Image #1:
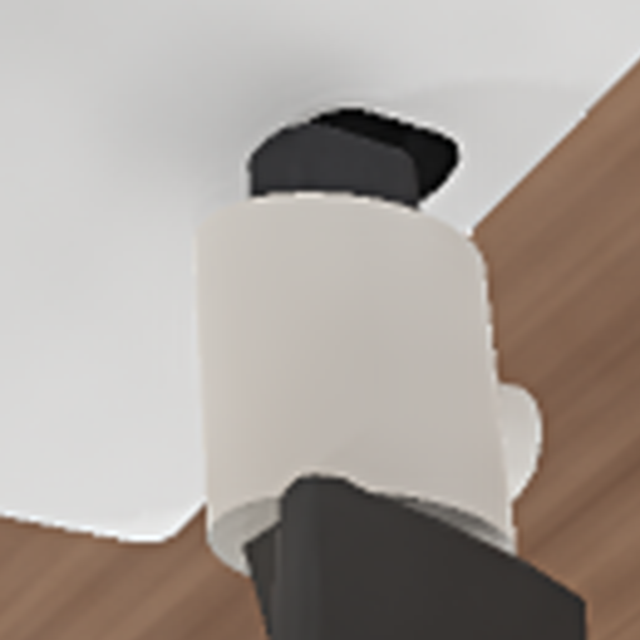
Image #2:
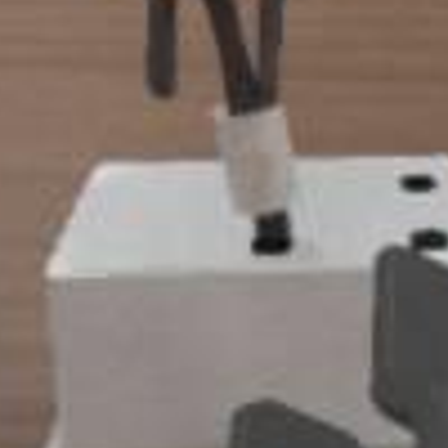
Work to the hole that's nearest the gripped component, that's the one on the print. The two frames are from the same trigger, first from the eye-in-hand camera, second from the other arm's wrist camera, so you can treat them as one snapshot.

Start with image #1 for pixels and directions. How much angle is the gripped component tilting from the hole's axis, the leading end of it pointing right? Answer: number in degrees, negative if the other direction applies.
8

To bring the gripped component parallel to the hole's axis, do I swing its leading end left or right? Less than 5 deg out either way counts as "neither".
left

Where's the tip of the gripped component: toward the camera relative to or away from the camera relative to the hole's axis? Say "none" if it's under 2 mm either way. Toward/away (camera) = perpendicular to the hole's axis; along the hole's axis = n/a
toward

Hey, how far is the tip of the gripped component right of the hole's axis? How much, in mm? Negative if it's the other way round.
-2

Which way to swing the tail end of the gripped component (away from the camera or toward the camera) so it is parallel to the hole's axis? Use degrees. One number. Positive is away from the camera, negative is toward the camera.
-6

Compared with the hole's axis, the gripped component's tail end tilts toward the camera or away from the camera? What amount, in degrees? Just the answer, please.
away, 6 deg

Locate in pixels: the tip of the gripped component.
(332, 161)

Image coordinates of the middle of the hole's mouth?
(367, 162)

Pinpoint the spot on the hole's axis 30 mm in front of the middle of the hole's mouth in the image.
(484, 602)

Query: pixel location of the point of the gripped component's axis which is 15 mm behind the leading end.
(351, 396)

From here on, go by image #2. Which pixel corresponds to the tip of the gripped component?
(274, 231)

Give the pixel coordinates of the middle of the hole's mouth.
(271, 244)

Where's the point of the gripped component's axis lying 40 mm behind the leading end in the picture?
(224, 18)

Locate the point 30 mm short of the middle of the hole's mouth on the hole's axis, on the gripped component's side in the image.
(264, 83)

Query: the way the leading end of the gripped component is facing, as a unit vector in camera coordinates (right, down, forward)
[0.20, 0.93, 0.32]

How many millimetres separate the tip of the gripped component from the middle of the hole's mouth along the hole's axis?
1 mm

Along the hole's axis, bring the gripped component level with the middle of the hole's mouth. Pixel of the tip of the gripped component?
(274, 238)

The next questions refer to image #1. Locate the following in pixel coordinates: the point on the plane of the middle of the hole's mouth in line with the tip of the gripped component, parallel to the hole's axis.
(327, 143)

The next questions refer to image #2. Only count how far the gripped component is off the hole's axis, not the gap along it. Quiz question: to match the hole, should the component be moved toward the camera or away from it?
Toward it
